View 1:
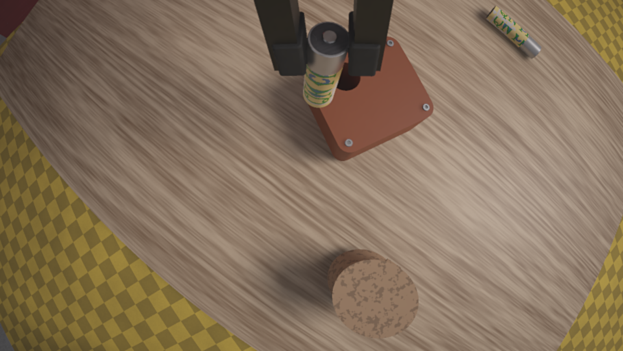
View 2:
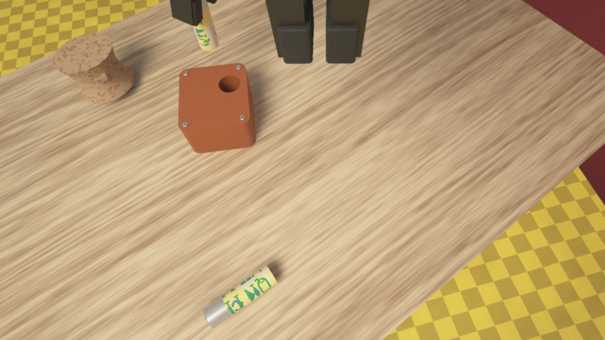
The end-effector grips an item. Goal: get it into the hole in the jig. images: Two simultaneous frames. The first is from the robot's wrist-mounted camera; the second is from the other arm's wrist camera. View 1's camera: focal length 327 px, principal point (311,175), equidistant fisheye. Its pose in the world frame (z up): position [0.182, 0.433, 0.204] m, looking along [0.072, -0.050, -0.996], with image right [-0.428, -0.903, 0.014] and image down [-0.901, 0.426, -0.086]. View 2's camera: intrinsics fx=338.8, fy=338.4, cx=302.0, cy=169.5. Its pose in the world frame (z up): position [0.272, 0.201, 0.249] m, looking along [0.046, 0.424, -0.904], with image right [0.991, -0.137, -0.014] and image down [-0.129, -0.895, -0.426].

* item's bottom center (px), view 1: (318,93)
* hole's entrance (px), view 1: (345,76)
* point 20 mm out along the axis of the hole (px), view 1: (349,61)
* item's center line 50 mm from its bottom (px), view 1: (329,38)
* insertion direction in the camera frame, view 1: [-0.01, 0.09, 1.00]
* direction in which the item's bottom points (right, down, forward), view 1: [-0.05, 0.13, 0.99]
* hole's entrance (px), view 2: (229,83)
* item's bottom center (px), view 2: (209,43)
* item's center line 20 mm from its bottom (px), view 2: (202,23)
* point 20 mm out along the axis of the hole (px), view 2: (223,66)
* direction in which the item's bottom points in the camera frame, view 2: [-0.02, 0.38, 0.93]
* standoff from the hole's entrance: 22 mm
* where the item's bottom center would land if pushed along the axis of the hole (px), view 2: (216,64)
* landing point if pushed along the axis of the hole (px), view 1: (316,107)
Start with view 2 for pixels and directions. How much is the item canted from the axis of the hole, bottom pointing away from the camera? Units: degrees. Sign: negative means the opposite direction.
3
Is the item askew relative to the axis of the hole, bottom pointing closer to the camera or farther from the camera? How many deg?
farther, 3 degrees
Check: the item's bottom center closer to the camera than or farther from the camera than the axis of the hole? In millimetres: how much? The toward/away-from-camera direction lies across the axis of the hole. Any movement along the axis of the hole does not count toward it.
farther, 24 mm
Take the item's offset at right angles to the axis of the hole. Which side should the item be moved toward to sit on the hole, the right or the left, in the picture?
right
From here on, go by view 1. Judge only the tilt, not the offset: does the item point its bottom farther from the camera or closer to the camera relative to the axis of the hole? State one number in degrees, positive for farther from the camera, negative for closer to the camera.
-3
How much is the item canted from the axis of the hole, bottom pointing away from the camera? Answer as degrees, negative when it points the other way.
-3
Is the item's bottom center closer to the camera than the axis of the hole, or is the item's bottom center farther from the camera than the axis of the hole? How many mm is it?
closer, 21 mm
